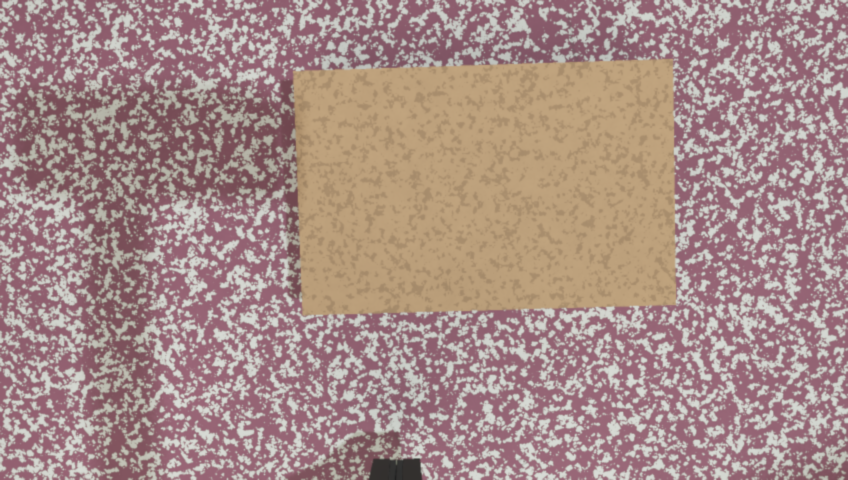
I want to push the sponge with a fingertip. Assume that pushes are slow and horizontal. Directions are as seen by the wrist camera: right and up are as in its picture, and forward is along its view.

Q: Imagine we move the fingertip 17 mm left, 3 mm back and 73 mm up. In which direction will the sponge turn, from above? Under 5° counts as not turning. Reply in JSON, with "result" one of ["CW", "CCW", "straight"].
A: {"result": "CW"}

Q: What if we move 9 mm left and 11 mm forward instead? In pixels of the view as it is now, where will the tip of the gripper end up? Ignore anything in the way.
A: (368, 464)

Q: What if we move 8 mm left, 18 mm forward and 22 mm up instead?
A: (373, 385)
